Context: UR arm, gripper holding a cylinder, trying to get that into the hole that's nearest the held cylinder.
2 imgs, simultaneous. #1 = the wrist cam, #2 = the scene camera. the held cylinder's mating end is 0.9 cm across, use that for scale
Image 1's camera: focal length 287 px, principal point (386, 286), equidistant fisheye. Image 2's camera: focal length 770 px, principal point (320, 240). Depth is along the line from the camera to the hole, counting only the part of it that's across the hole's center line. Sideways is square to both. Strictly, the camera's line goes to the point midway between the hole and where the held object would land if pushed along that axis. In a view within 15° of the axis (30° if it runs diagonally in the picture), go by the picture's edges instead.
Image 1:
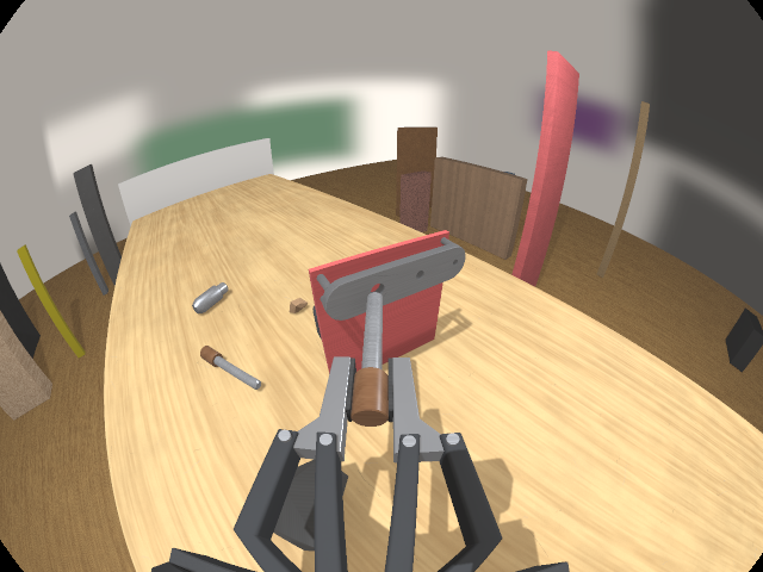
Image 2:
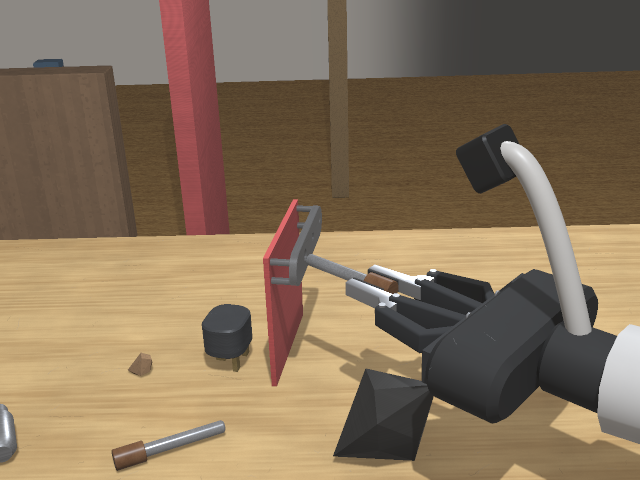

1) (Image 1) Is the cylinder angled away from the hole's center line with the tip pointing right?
yes
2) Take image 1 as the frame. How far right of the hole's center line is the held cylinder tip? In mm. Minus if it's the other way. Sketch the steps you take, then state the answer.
Tip at (375, 297), hole at (377, 290)
Gap along the axis ≈ 3.2 mm
Pushed straight in, it lands at (372, 294)
Its miss has a component of 6.6 px left
Scale that way ≈ 1.71 px/mm
Offset = 6.6 / 1.71 = 3.9 mm
Final answer: -3.9
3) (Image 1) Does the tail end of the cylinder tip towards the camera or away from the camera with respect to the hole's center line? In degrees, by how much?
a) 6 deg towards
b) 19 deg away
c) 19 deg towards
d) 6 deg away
c
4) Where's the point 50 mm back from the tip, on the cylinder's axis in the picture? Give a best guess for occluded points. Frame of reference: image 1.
(371, 364)
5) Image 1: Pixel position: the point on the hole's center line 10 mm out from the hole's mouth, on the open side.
(386, 299)
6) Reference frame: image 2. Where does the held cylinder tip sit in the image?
(308, 259)
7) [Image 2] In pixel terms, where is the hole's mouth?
(305, 254)
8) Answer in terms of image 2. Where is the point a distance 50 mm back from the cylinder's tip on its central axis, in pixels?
(360, 279)
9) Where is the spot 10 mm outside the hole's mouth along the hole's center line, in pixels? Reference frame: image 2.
(318, 255)
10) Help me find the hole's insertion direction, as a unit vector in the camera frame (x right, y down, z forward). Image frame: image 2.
[-0.98, -0.05, 0.17]
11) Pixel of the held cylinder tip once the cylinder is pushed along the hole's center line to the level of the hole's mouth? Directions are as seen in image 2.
(304, 258)
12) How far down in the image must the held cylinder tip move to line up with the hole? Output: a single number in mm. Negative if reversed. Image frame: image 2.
-3.1
